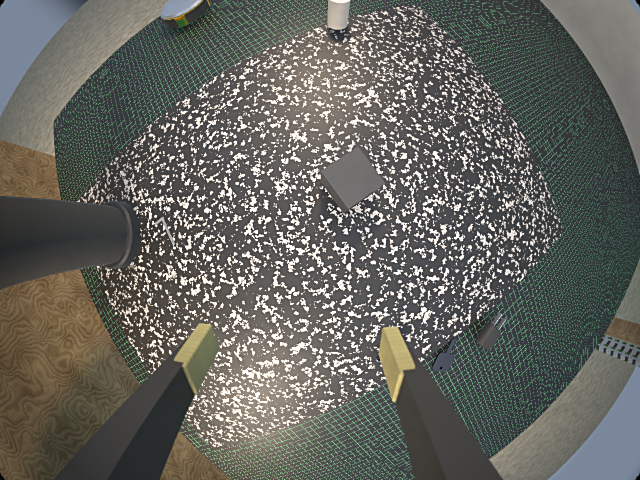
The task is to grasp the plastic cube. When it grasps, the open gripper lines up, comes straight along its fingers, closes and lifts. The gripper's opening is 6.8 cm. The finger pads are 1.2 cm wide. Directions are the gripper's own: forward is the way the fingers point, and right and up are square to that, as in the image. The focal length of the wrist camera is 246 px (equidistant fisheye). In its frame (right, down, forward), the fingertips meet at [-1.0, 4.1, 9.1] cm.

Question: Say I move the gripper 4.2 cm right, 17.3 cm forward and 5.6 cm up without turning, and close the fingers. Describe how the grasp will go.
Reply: It's held firmly, and lifts cleanly.

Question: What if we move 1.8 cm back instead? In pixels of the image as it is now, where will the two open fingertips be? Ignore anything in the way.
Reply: [199, 366] and [390, 372]

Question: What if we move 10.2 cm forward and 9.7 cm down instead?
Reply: [274, 352] and [346, 353]
